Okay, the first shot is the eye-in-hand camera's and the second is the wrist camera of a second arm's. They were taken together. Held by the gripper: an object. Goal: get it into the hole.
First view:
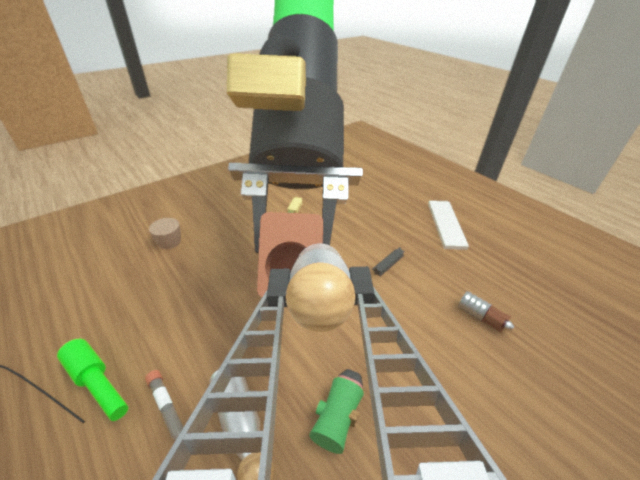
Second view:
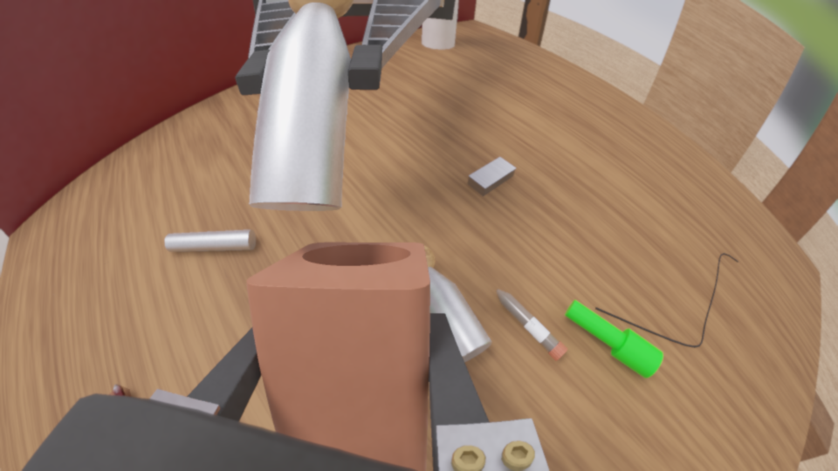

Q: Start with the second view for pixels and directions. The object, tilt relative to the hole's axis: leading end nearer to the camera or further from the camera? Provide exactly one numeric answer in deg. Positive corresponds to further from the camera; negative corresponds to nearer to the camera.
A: -7

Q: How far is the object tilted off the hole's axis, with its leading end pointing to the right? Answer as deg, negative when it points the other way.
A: -3

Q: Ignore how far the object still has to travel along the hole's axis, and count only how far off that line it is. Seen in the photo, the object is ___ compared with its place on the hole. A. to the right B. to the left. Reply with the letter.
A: B
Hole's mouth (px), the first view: x=290, y=266
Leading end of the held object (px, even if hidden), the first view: x=319, y=266
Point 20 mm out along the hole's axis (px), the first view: x=288, y=266
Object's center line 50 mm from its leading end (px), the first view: x=320, y=281
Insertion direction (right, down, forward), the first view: [-0.03, 0.08, 1.00]
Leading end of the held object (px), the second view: x=295, y=207
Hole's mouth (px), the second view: x=356, y=253
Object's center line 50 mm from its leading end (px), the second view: x=309, y=57
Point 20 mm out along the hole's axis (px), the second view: x=355, y=185
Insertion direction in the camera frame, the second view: [0.00, 0.99, 0.15]
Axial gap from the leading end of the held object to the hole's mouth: 14 mm
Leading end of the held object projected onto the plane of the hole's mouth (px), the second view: x=297, y=253
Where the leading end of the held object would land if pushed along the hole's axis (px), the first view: x=318, y=266

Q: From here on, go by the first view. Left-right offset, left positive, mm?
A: -18 mm

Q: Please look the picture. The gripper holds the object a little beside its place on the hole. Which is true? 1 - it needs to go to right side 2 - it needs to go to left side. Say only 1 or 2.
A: 2
